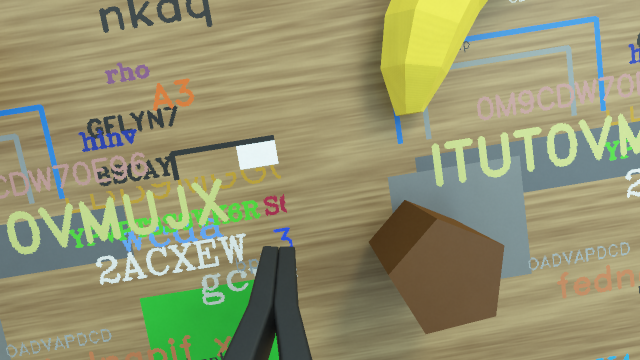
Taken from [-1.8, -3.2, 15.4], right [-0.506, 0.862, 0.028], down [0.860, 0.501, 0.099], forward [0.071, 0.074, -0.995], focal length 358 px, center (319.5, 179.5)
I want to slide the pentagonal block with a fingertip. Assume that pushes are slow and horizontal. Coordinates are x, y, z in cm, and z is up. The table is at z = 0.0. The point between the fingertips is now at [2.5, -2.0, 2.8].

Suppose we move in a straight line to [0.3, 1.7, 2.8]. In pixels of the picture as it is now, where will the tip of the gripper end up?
[395, 264]

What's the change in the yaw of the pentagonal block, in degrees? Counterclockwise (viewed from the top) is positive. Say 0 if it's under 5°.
0
